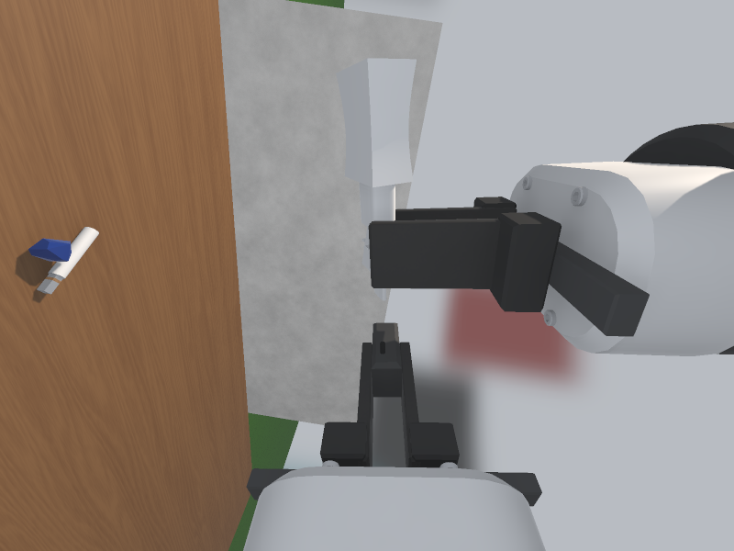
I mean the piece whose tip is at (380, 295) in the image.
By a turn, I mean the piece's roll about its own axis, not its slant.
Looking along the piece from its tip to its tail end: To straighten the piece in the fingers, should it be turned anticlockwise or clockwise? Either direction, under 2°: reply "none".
Anticlockwise

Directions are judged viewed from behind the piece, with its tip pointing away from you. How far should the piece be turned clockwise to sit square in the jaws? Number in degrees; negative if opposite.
31
